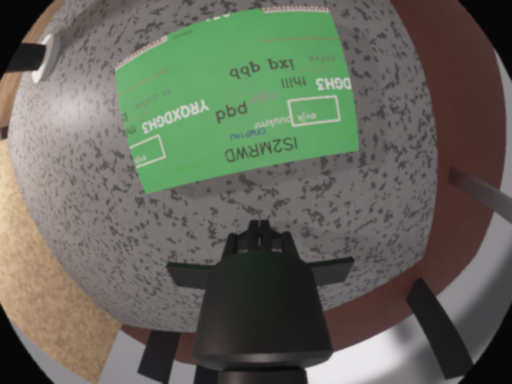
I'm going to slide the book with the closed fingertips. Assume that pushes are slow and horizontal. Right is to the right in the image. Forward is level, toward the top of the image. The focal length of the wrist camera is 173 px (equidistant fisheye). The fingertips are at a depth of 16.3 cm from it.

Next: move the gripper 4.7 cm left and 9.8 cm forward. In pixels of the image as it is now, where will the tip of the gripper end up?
(200, 118)

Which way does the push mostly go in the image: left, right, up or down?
up

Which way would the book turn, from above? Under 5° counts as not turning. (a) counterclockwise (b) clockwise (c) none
b

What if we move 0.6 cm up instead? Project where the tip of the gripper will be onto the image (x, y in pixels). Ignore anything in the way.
(259, 228)

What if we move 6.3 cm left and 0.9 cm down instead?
(198, 218)

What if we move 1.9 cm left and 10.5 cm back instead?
(243, 288)

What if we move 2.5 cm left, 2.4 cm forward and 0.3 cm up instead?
(230, 203)
